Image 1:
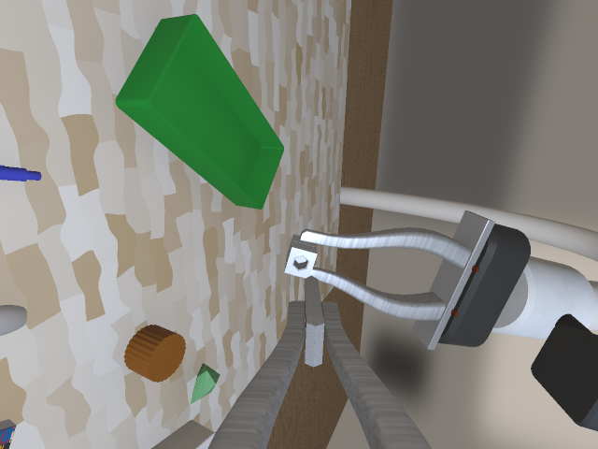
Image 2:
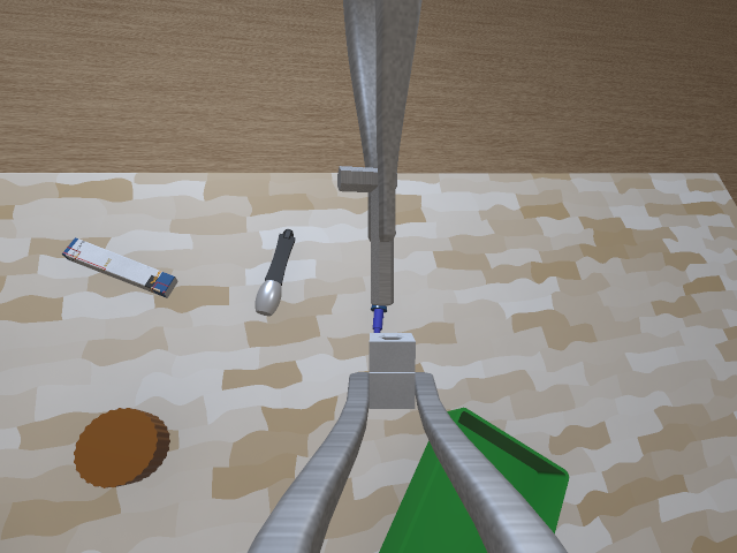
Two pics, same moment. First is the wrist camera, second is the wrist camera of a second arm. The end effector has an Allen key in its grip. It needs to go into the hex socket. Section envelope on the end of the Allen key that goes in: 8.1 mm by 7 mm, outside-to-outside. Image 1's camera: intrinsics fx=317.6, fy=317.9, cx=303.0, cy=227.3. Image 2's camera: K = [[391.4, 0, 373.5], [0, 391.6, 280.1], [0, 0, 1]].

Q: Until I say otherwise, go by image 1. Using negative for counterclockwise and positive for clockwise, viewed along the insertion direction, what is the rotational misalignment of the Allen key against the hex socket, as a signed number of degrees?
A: -14°
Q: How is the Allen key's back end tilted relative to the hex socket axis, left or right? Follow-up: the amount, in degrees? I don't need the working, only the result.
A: 1° right
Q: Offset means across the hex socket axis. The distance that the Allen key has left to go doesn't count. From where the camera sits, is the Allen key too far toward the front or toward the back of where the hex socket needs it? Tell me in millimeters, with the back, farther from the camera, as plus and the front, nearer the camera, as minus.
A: +5.4 mm
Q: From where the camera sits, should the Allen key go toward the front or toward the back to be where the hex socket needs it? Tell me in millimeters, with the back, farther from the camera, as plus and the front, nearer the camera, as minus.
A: -5.4 mm
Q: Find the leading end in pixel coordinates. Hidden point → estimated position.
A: (311, 282)
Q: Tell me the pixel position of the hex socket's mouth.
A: (300, 263)
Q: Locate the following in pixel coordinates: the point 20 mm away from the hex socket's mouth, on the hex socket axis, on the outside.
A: (300, 279)
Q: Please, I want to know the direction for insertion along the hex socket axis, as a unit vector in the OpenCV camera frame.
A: [0.00, -0.28, 0.96]
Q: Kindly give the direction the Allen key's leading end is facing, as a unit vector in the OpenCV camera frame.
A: [-0.01, -0.29, 0.96]
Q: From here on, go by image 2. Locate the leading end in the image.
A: (382, 304)
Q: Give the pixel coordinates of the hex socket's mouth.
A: (391, 337)
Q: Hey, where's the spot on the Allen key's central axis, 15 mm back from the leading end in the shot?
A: (382, 260)
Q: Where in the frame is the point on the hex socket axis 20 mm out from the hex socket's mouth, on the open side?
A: (391, 282)
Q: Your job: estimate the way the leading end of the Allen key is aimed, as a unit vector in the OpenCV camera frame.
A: [0.00, 1.00, 0.07]
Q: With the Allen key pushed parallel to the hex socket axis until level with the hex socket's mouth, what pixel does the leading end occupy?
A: (382, 341)
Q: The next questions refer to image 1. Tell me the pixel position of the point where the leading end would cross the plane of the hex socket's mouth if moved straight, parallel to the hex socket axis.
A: (310, 271)
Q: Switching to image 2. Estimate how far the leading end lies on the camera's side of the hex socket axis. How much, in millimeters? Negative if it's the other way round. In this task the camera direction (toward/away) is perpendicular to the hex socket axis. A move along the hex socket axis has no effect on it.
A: 6.9
